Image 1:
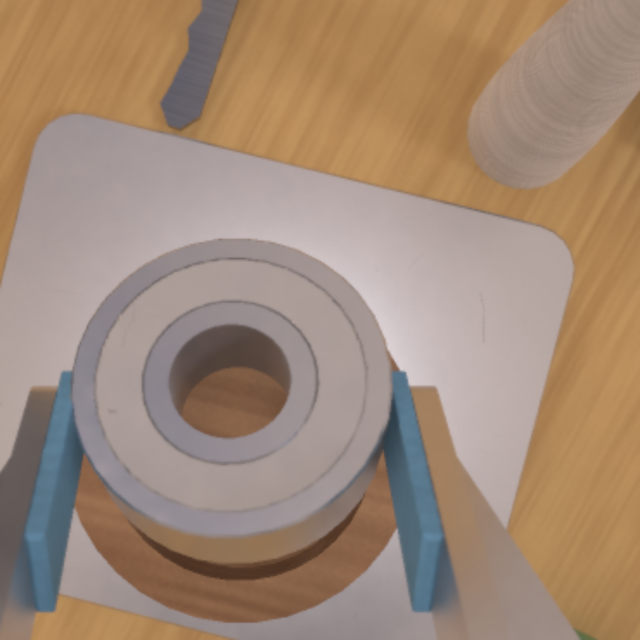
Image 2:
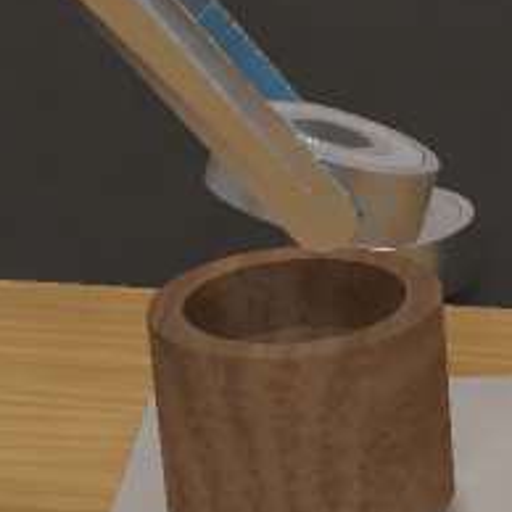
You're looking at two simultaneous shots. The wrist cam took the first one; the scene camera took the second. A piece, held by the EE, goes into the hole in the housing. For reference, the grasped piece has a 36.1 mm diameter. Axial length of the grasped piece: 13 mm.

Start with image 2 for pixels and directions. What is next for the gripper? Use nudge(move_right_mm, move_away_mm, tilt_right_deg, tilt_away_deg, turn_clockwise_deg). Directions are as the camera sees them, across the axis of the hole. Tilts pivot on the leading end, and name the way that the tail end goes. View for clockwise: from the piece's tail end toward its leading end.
nudge(-4.0, -0.3, -20, -5, 0)
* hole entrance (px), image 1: [239, 447]
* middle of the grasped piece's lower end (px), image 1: [237, 419]
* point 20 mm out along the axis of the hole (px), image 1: [233, 453]
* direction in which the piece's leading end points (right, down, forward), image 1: [0.07, 0.32, 0.94]
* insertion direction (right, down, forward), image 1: [0.04, -0.03, 1.00]
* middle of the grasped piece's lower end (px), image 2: [311, 206]
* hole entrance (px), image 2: [294, 299]
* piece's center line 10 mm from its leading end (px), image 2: [328, 148]
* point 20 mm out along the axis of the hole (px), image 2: [284, 184]
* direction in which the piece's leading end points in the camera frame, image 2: [-0.26, 0.91, 0.31]
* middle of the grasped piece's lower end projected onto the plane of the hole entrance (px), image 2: [318, 296]
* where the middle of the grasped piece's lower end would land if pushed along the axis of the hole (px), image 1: [241, 417]
